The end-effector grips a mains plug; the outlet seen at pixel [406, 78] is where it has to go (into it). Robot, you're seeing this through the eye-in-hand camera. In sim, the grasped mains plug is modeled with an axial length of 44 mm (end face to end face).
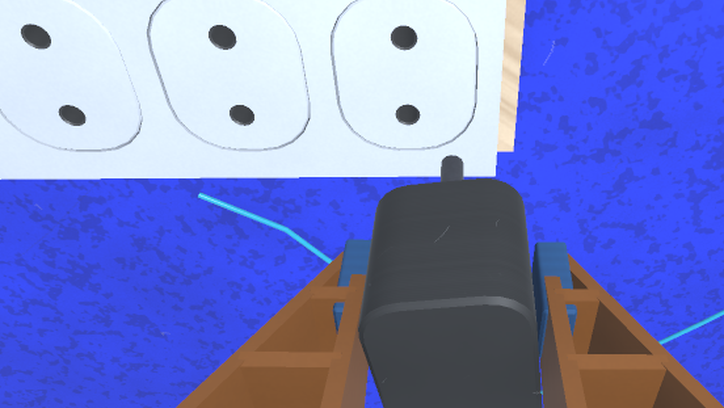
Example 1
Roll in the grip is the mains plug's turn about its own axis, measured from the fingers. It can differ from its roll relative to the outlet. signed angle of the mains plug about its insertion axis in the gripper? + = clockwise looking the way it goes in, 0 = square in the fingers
-7°

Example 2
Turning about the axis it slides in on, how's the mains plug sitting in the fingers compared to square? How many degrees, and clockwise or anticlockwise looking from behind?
7 degrees anticlockwise

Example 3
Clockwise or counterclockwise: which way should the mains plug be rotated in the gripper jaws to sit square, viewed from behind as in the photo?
Clockwise

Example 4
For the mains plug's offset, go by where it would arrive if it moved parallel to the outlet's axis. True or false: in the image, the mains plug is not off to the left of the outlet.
True

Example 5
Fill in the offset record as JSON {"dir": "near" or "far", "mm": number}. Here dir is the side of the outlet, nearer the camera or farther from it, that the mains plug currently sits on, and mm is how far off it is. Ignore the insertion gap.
{"dir": "far", "mm": 13}

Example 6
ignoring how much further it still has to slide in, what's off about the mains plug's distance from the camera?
it's too far

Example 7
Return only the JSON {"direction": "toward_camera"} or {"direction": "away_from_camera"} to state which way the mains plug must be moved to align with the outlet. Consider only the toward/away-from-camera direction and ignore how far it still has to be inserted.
{"direction": "toward_camera"}

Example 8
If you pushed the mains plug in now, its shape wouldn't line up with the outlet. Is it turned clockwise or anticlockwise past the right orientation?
It's turned anticlockwise past it.

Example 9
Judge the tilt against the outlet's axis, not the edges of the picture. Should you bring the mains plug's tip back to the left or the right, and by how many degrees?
The left, 2°
